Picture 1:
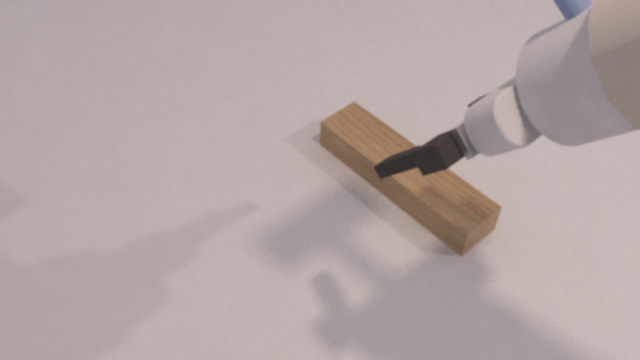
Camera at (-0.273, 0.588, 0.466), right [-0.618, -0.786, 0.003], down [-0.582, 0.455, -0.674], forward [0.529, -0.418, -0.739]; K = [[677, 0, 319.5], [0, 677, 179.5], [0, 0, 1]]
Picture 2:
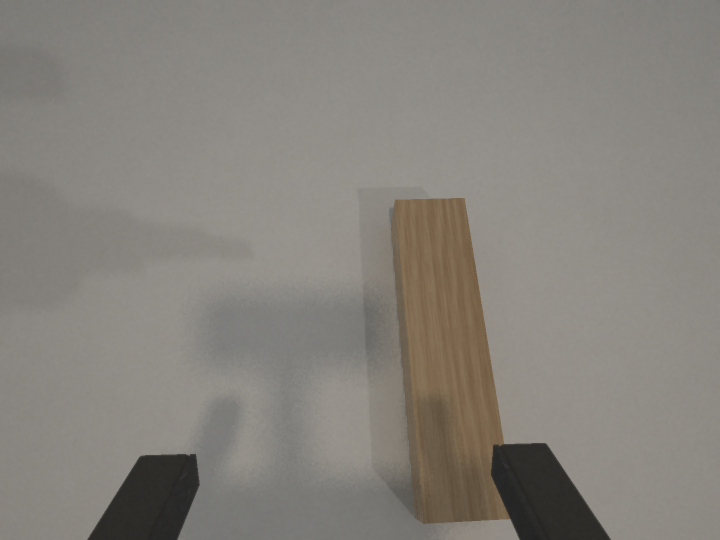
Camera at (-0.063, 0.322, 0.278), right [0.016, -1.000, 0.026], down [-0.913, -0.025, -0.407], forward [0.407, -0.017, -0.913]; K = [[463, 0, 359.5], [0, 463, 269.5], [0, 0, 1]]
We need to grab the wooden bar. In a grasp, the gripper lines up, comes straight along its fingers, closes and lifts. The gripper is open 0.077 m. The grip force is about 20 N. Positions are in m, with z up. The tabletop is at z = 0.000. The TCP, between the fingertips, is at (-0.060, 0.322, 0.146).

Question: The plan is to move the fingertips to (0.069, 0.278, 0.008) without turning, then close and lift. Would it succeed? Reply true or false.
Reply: true

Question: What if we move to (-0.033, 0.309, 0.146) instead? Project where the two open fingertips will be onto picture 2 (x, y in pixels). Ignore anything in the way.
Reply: (258, 366) and (526, 359)
